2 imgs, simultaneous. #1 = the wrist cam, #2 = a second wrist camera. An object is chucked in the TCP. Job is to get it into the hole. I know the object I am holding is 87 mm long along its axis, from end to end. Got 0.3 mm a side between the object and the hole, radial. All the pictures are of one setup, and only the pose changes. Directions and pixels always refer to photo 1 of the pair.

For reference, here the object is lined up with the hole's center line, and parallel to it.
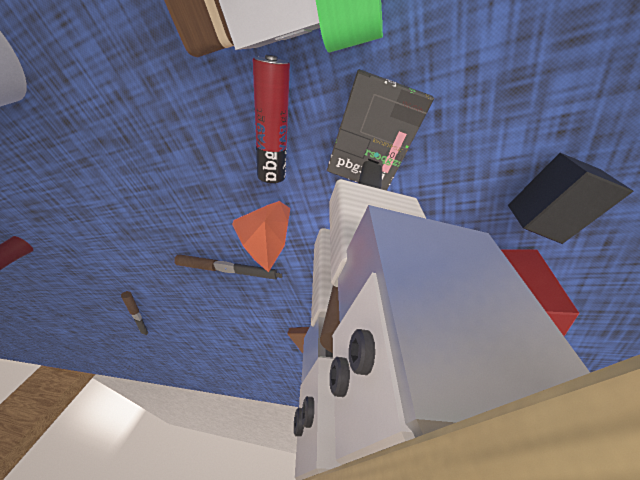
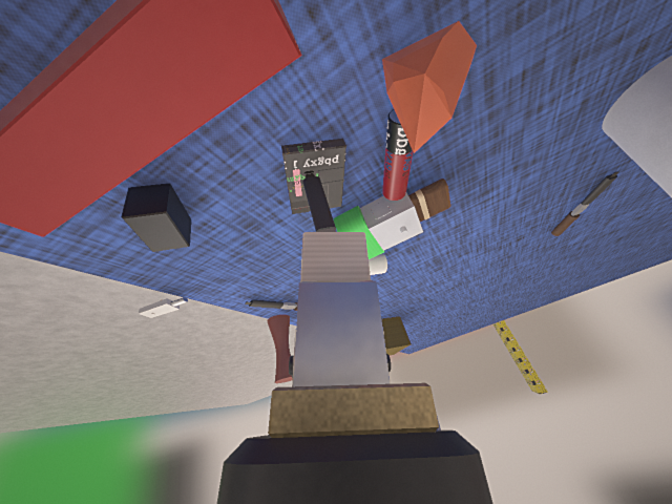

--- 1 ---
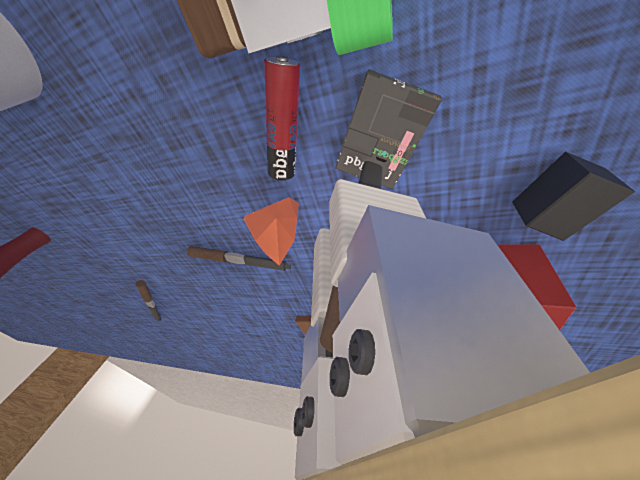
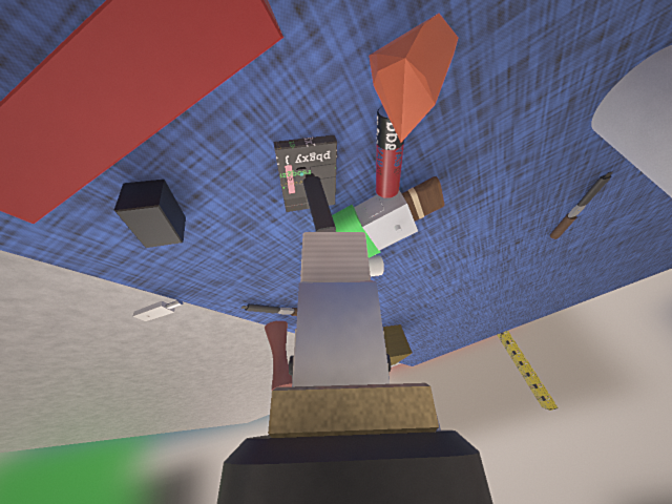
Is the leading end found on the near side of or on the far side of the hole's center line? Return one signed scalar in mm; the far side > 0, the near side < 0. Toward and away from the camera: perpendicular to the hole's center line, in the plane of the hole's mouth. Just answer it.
-1
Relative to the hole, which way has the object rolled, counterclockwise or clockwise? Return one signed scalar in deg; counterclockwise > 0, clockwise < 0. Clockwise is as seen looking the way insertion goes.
0
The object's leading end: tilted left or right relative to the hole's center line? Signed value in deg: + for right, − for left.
-1
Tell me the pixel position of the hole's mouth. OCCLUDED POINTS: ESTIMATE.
(381, 159)

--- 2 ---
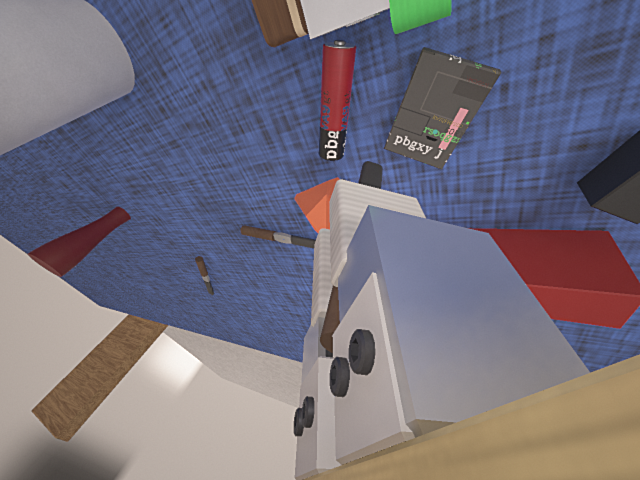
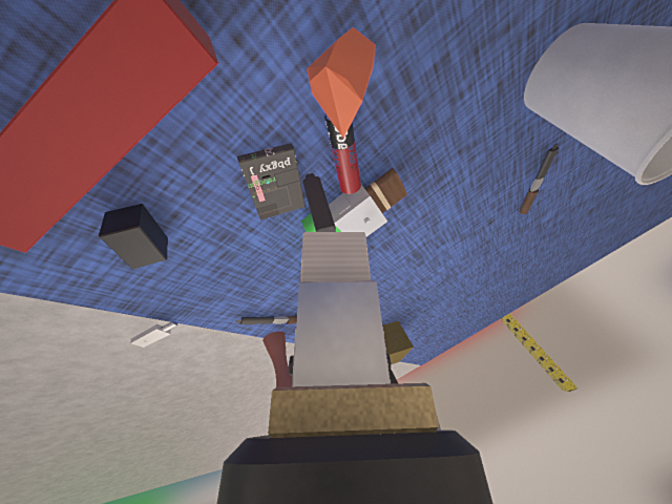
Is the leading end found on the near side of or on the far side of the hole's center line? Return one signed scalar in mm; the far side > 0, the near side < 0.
7
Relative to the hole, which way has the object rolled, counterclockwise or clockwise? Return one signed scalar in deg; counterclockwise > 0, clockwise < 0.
0
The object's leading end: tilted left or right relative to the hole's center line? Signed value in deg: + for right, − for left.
-8
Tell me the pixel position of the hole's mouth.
(431, 138)

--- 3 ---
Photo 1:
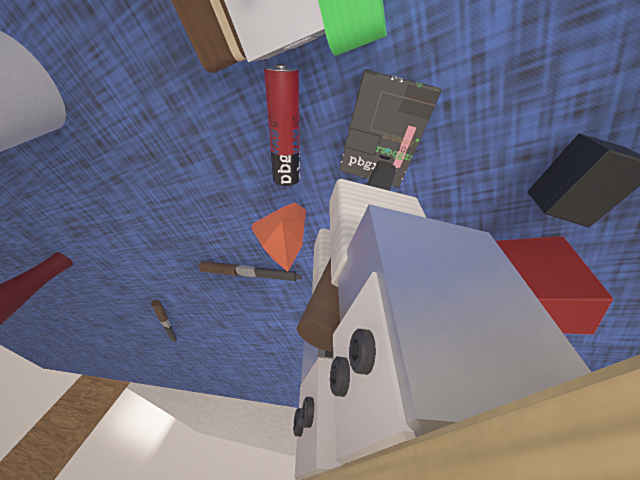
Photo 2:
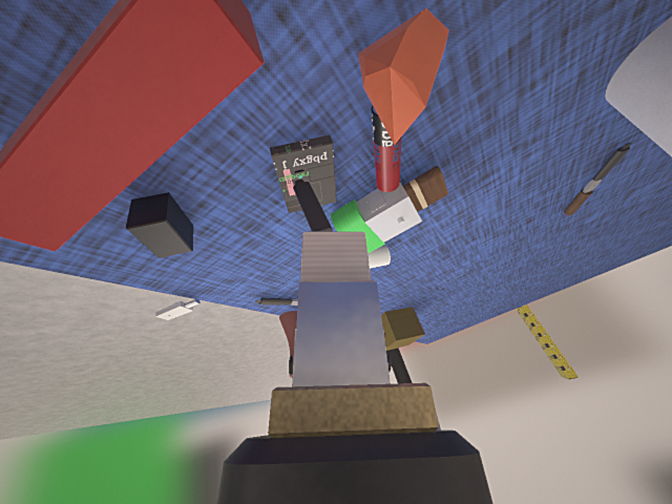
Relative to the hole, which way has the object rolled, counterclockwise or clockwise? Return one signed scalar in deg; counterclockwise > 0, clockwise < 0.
-5
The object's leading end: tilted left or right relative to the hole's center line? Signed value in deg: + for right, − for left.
6
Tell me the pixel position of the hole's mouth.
(384, 157)

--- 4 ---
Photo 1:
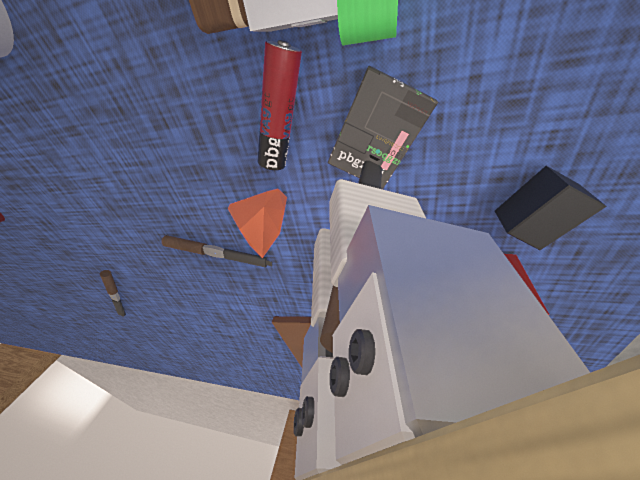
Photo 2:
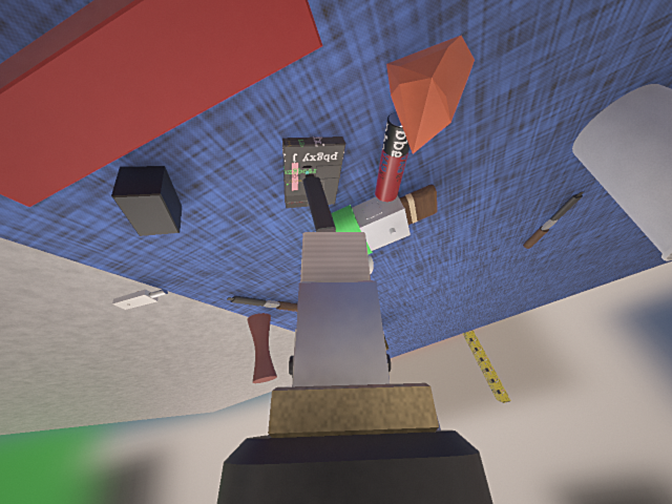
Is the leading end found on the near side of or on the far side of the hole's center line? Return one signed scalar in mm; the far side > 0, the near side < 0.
0
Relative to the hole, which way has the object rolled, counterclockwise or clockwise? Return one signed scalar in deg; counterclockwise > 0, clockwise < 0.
0
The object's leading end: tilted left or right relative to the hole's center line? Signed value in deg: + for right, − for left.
0
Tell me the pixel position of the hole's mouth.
(374, 158)

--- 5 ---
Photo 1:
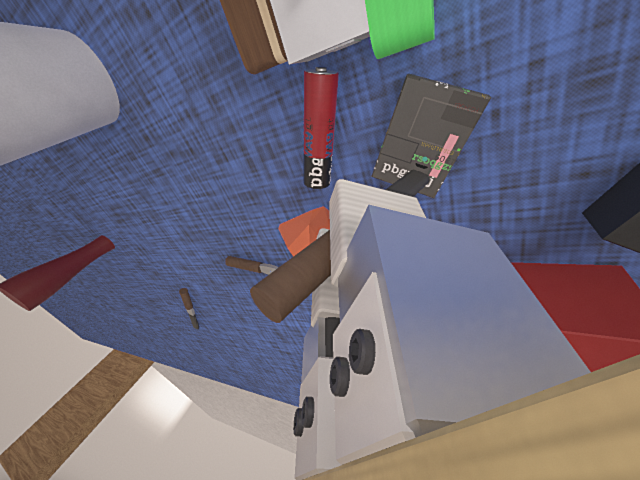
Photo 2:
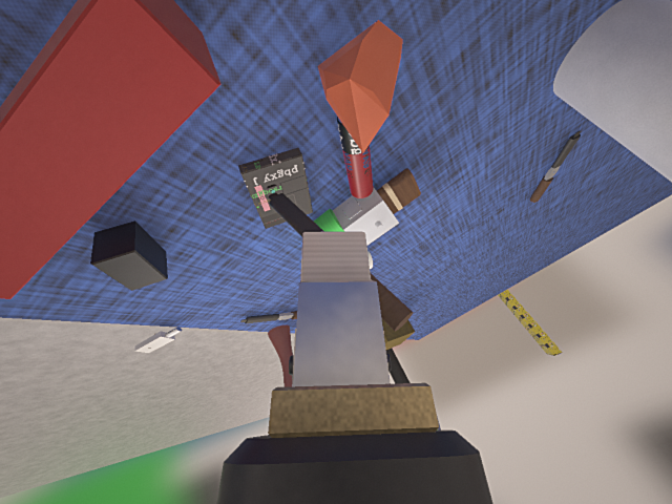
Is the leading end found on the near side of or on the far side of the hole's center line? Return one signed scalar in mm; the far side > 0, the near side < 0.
1
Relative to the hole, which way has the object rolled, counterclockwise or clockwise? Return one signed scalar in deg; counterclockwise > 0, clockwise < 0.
1
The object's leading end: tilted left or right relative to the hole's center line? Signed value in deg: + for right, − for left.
17
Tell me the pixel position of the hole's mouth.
(421, 166)
